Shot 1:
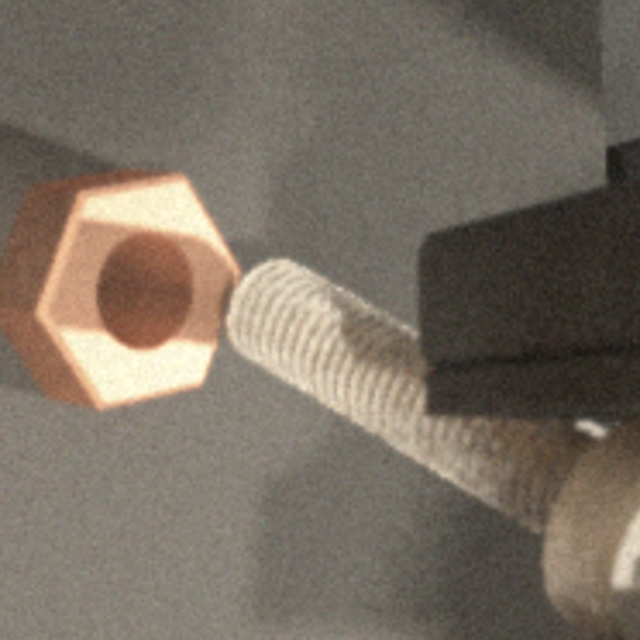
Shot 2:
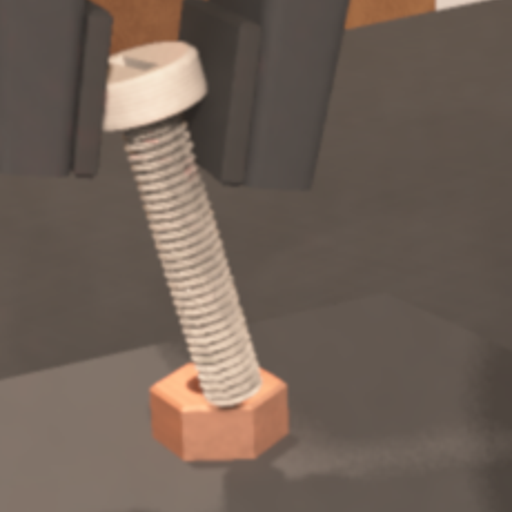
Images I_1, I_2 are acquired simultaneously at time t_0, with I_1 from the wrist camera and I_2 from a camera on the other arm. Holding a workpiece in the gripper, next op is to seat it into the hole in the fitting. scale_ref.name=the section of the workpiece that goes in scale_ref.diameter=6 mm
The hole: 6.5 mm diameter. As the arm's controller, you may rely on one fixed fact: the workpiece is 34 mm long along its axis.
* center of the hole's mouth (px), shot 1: [145, 292]
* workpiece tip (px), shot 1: [267, 308]
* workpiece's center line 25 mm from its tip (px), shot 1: [568, 480]
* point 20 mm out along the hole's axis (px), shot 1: [383, 327]
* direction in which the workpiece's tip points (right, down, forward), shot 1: [-0.55, -0.40, 0.74]
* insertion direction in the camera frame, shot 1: [-0.58, -0.17, 0.80]
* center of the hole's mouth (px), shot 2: [218, 383]
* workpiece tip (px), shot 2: [234, 391]
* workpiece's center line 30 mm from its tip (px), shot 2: [145, 101]
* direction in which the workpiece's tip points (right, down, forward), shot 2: [0.27, 0.89, 0.37]
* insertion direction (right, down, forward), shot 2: [0.04, 0.95, 0.31]
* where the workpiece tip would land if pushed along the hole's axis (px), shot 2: [235, 409]
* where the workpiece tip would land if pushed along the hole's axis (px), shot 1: [246, 305]
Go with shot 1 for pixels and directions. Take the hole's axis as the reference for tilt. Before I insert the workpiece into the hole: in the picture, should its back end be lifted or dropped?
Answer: Lifted
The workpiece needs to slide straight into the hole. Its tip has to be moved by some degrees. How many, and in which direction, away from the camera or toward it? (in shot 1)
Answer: 2 degrees, away from the camera.
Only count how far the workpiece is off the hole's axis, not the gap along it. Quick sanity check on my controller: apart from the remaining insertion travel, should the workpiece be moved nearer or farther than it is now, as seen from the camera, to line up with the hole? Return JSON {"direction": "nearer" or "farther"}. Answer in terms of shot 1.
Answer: {"direction": "nearer"}
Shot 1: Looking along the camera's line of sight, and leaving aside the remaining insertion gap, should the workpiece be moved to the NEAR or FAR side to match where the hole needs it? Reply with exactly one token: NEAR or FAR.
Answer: NEAR
